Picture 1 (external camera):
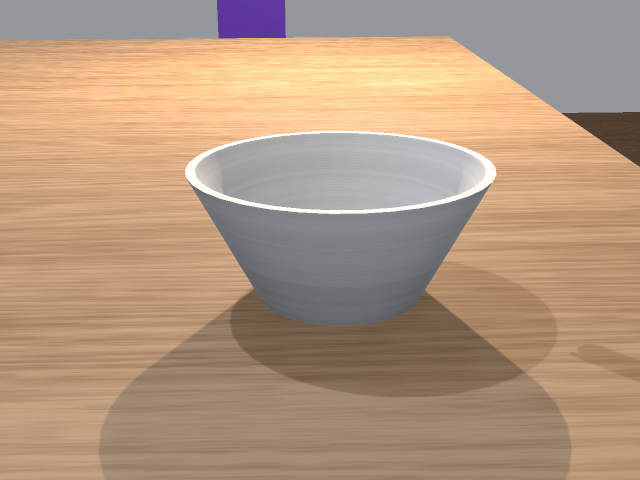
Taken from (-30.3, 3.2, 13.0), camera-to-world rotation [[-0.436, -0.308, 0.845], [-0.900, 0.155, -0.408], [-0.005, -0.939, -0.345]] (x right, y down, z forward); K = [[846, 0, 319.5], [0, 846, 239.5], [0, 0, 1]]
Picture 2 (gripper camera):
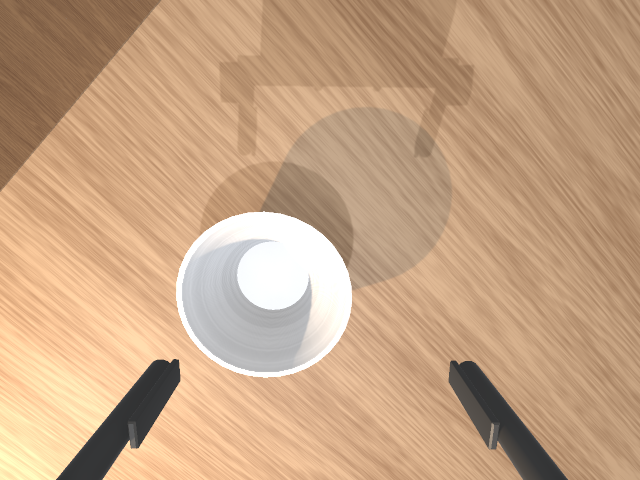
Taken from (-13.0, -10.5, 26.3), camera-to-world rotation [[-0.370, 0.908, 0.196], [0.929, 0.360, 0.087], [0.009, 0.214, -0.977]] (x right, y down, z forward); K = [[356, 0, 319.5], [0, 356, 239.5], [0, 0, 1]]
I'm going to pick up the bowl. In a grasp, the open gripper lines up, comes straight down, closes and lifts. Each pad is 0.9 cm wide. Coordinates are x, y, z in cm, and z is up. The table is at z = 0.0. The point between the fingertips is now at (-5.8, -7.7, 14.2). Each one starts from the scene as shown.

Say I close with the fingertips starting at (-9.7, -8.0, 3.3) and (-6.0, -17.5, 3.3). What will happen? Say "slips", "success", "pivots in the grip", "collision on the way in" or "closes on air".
slips

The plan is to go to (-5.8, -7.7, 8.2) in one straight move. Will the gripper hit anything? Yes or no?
No

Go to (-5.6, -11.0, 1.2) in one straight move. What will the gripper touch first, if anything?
The bowl

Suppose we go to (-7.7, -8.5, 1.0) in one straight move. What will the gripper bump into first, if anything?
The bowl
